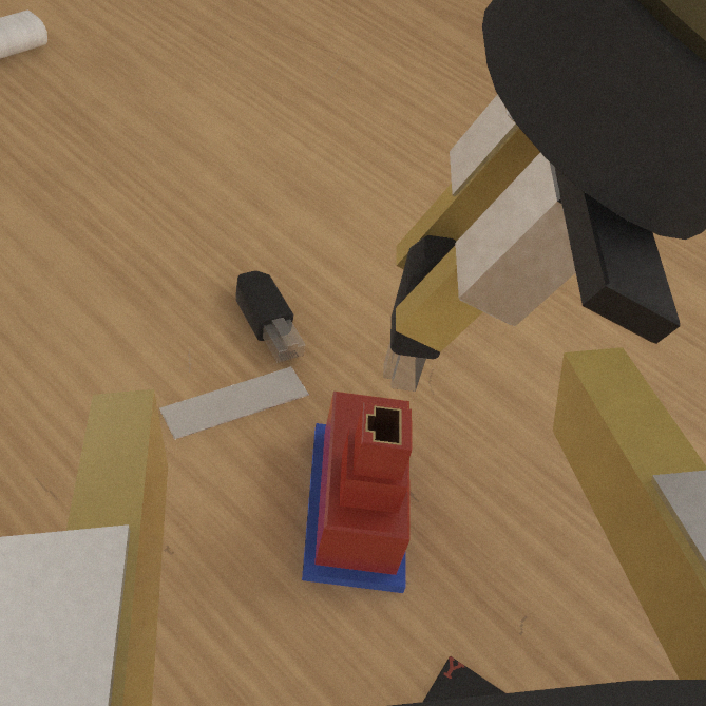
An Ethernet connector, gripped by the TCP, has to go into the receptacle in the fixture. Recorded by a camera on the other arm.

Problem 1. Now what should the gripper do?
It's lined up and straight, so guide it straight in.
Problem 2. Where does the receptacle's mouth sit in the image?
(387, 425)
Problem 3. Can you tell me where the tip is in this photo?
(403, 374)
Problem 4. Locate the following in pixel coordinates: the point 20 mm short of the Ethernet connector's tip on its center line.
(418, 323)
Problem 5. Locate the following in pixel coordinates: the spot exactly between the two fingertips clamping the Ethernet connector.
(416, 297)
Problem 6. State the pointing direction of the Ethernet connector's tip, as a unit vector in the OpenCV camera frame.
[-0.11, 0.66, 0.74]
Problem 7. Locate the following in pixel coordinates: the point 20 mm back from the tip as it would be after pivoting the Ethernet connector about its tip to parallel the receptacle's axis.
(418, 323)
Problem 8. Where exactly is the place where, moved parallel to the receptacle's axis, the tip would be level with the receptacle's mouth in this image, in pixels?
(387, 425)
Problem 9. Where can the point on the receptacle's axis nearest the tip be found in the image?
(402, 374)
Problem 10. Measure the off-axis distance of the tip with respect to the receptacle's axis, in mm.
0.1
